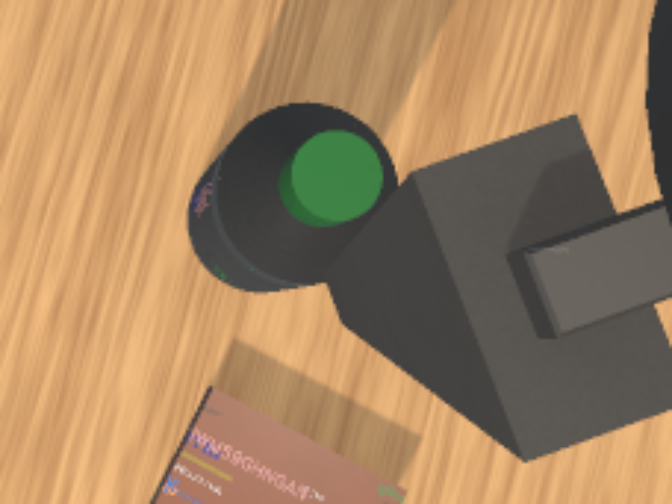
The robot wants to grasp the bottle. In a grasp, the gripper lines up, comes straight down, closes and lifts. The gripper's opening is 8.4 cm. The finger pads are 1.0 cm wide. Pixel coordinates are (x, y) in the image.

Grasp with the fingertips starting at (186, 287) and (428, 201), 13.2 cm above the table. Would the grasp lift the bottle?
No.
